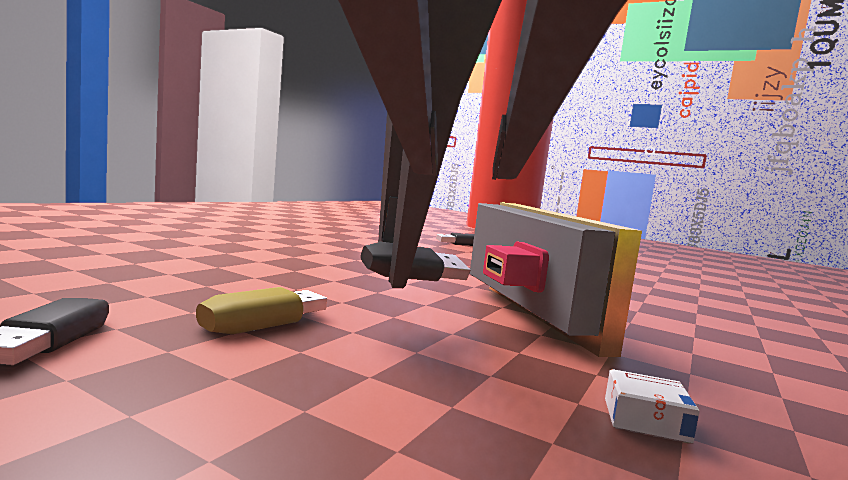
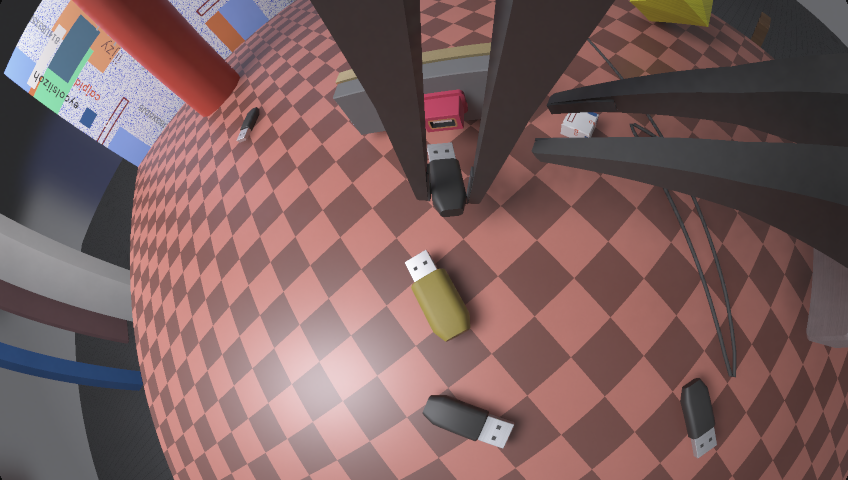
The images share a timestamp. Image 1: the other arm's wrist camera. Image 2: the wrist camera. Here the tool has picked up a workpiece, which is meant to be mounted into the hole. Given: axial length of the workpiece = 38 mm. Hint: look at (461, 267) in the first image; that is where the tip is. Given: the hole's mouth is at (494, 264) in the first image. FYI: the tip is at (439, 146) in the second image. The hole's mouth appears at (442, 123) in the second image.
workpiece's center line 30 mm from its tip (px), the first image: (389, 259)
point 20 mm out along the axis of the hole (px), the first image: (444, 261)
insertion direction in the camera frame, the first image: [0.95, 0.06, 0.30]
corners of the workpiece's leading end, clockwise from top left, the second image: (427, 144), (452, 142), (452, 148), (427, 150)
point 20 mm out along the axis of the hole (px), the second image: (440, 156)
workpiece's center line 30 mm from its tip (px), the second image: (448, 196)
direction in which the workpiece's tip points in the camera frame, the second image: [-0.10, -0.88, 0.46]
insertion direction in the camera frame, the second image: [0.09, -0.94, 0.32]
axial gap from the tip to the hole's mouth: 12.6 mm
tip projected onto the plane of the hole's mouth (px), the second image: (441, 126)
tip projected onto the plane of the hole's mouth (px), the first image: (492, 268)
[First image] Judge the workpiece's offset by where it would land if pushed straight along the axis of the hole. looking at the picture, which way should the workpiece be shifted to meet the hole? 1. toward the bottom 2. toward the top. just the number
2
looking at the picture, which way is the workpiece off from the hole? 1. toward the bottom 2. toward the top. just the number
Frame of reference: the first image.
1
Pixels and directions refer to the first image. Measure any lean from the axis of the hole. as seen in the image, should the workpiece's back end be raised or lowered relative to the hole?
it should be lowered.
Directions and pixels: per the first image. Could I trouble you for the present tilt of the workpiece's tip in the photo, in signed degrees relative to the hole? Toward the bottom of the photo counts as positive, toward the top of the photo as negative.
+3°
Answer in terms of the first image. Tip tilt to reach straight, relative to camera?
14° toward the camera.
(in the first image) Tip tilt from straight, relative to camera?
14° away from the camera.
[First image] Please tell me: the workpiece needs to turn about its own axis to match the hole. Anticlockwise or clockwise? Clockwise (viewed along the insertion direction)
anticlockwise
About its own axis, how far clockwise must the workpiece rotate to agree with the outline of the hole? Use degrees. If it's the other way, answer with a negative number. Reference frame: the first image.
-15
